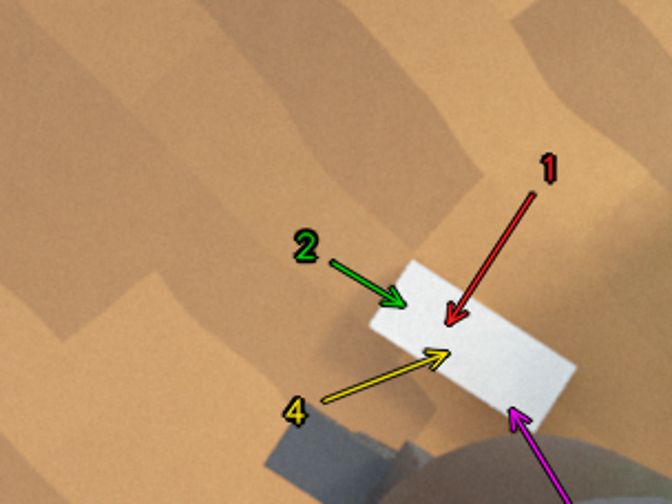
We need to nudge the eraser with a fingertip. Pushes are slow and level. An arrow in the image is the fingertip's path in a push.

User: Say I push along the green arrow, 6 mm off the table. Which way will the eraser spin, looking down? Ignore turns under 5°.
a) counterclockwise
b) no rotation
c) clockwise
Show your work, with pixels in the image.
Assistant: The push goes from (332, 262) to (402, 304).
In the image, it goes mostly right.
The center of mass is at (470, 345).
The push's line passes through the center of mass.
Pushing right, through the center of mass, slides it with almost no turn.
Answer: b
